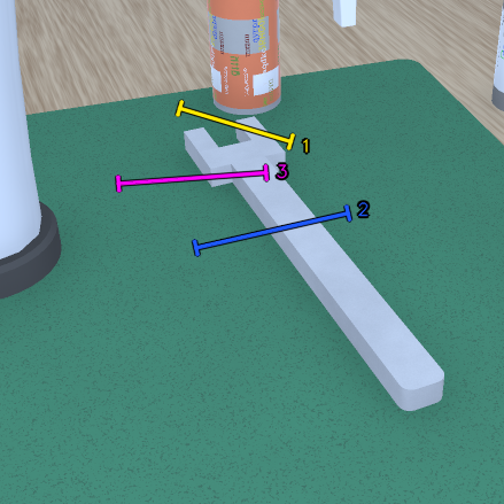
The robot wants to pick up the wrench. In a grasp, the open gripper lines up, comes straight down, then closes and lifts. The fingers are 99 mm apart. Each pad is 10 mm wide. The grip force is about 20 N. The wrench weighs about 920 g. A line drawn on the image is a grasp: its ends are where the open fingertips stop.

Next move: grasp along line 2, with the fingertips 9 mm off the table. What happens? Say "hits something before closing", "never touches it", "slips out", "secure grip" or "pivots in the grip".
secure grip
